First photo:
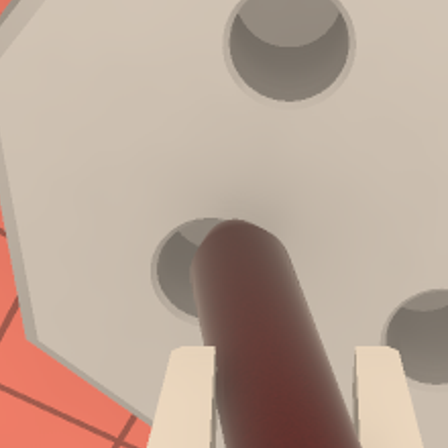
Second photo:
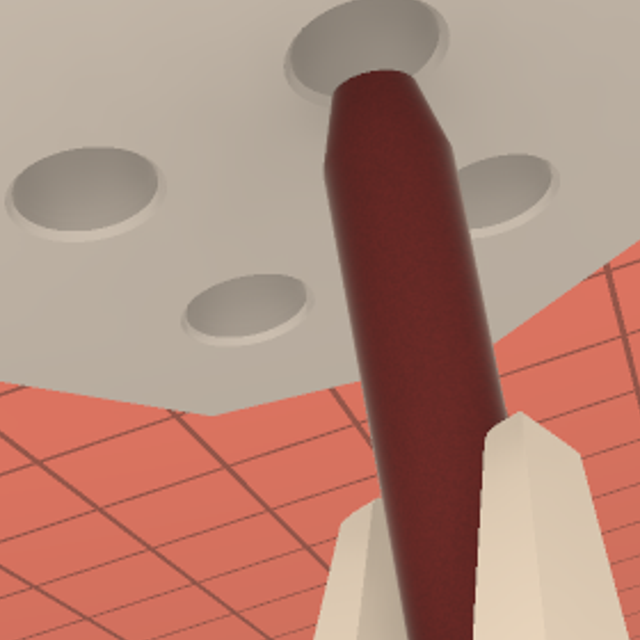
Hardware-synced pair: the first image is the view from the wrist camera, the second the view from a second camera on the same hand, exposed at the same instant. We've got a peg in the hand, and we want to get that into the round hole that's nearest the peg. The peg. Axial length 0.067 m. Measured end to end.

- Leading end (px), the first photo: [234, 250]
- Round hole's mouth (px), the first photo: [211, 274]
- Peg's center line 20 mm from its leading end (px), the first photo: [255, 322]
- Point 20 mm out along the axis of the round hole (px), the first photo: [203, 358]
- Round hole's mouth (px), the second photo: [367, 54]
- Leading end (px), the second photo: [374, 93]
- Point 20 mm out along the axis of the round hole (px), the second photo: [424, 252]
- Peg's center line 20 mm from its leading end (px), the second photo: [415, 304]
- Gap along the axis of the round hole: 1 mm
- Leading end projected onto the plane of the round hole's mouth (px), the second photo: [372, 86]
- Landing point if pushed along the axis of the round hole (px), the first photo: [234, 247]
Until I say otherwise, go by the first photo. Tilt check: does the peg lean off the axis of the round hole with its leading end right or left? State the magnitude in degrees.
Left, 8°
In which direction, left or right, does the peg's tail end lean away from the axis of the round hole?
Right
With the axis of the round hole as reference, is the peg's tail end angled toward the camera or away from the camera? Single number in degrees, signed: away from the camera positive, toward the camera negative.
-4
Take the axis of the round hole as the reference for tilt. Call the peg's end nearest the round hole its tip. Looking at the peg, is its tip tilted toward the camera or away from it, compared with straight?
away
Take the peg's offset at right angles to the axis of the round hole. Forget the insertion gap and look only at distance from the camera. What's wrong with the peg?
Too close to the camera.
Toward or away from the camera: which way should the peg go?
Away from the camera
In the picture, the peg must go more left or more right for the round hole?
More left
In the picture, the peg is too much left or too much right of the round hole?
Too much right
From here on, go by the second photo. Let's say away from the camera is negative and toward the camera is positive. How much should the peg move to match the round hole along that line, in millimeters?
+4 mm
